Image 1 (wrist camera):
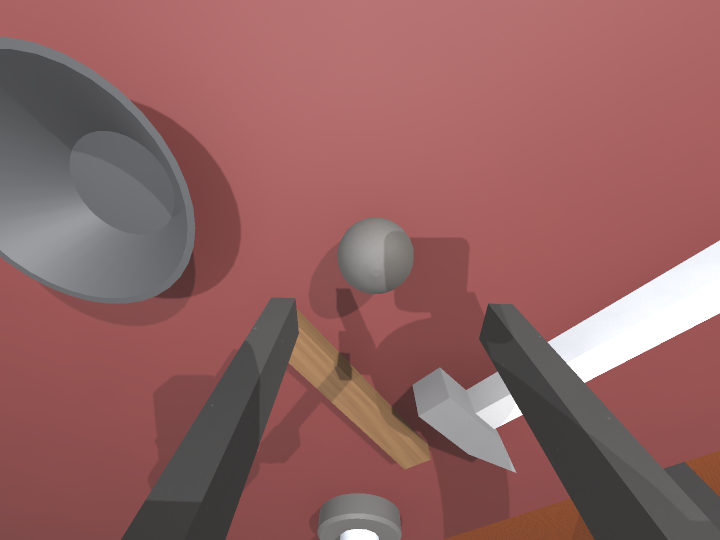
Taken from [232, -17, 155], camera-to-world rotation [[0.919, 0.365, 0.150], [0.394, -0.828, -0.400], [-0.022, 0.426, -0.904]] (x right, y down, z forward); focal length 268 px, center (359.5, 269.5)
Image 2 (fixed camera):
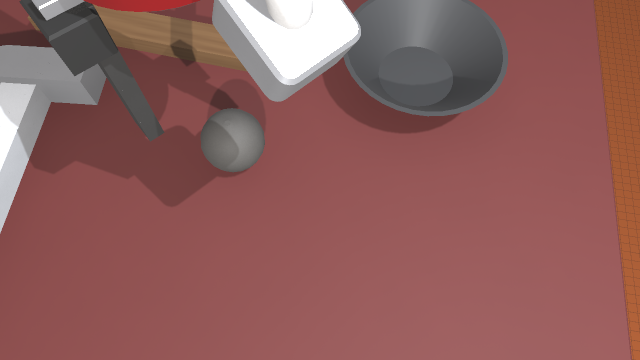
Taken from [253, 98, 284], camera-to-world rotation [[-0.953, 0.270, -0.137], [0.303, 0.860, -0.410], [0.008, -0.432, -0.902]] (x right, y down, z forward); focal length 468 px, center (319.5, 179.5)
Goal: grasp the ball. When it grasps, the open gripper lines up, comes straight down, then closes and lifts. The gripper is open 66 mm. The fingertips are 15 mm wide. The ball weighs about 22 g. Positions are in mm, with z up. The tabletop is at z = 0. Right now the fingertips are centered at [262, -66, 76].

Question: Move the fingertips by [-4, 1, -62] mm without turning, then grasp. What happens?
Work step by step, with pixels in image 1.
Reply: Open fingertips: [317, 248] and [434, 251]
Their height above the table: 14 mm
Way in: clear.
The fingers overlap it by 27 mm from their tips.
Width at the pads: 40 mm
Once gripped, the pads press on it head-on.
Weight: about 22 g
Center of mass: [375, 256], 1 mm horizontally from the middle of where it's gripped
The pads can hold that.
Answer: It's held firmly, and lifts cleanly.
